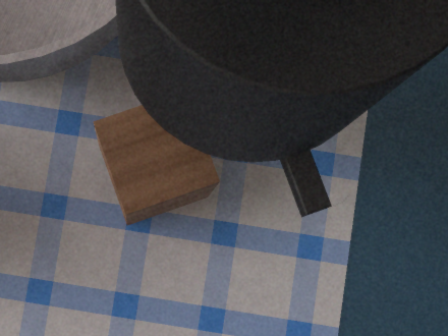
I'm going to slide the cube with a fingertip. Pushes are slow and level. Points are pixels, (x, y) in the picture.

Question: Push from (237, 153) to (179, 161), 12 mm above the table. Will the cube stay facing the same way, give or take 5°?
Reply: Yes
